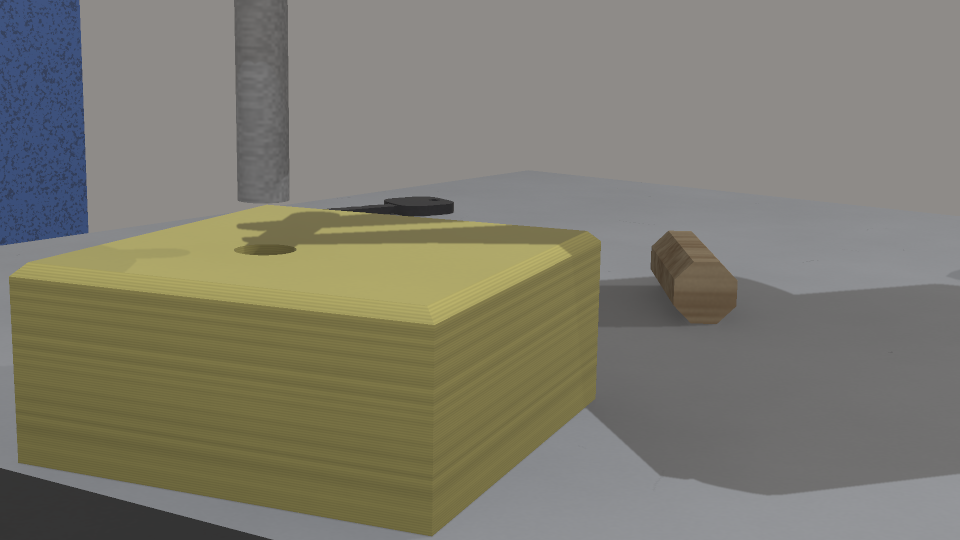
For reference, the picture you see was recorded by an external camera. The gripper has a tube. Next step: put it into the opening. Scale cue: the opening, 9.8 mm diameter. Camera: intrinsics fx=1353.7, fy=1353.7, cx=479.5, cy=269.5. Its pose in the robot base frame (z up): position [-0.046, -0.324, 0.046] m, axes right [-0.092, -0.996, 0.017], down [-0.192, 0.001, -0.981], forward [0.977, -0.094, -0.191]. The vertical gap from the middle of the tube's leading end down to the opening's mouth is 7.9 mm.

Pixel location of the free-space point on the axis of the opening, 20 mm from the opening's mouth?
(263, 122)

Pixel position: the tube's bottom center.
(263, 199)

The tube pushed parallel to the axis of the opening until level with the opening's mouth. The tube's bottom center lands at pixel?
(264, 249)

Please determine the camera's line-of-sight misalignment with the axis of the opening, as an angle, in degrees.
80

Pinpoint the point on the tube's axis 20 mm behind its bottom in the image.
(261, 70)

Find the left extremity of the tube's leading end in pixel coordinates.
(237, 199)

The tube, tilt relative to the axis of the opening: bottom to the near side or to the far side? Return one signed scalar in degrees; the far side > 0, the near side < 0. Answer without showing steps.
0

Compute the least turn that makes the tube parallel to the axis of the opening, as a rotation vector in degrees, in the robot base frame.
[0, 0, 0]

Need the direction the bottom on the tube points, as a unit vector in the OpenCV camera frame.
[-0.02, 0.98, 0.19]

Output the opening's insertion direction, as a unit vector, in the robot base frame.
[0.00, 0.00, -1.00]

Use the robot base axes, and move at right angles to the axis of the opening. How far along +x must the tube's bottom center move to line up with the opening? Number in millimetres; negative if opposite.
0

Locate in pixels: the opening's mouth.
(265, 249)

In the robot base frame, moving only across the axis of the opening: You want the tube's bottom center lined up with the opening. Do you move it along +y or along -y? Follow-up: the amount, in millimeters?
0 mm
